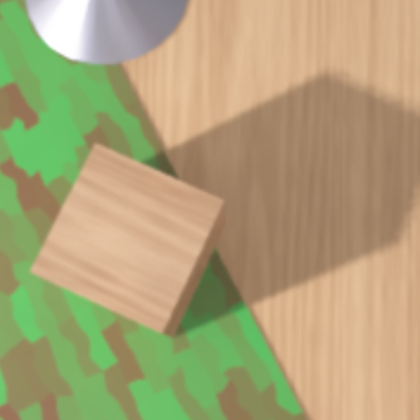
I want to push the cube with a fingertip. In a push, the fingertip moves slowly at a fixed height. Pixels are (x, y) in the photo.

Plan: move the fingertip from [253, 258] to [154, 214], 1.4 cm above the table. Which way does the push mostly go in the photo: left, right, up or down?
left

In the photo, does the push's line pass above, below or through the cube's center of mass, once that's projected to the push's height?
Above it

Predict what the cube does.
It slides, and turns counterclockwise by about 40° (seen from above).
